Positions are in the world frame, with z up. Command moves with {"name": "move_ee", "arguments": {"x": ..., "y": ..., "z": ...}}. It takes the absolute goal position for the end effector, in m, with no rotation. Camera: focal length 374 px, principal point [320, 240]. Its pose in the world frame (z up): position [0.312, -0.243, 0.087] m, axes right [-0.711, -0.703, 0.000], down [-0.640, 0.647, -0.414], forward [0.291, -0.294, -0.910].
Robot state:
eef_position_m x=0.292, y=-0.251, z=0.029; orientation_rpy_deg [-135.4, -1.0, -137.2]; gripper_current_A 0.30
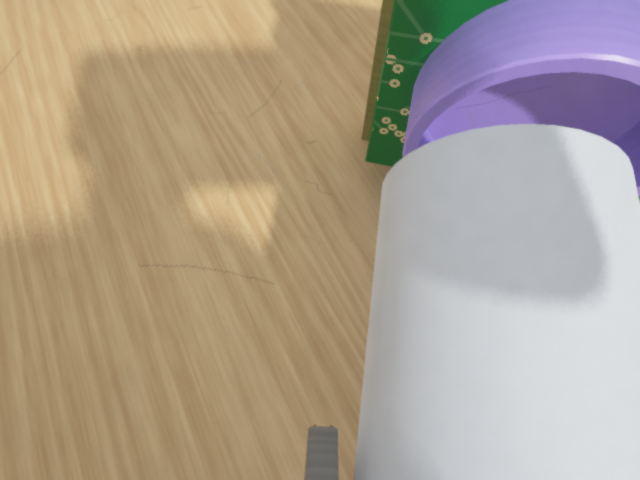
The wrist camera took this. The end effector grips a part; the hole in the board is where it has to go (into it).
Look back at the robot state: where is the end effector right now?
x=0.292, y=-0.251, z=0.029
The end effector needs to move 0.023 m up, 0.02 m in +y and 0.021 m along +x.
{"name": "move_ee", "arguments": {"x": 0.313, "y": -0.231, "z": 0.052}}
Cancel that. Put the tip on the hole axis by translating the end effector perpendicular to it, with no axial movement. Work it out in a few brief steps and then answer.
Now at x=0.292, y=-0.251, z=0.029
Move by x=-0.006, y=-0.004, z=-0.004
x: 0.292 - 0.006 = 0.286
y: -0.251 - 0.004 = -0.255
z: 0.029 - 0.004 = 0.025
So: {"name": "move_ee", "arguments": {"x": 0.286, "y": -0.255, "z": 0.025}}
